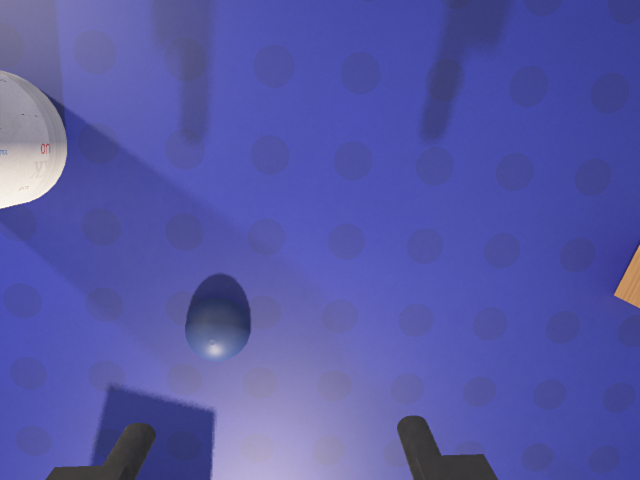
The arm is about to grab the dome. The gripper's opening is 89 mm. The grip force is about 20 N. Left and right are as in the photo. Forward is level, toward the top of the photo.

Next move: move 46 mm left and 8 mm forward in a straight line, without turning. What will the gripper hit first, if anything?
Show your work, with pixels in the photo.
Path of the gripper's tip: (277, 429) to (150, 414)
Height above the table: 69 mm to 69 mm
Nothing is in the way.
Answer: Nothing
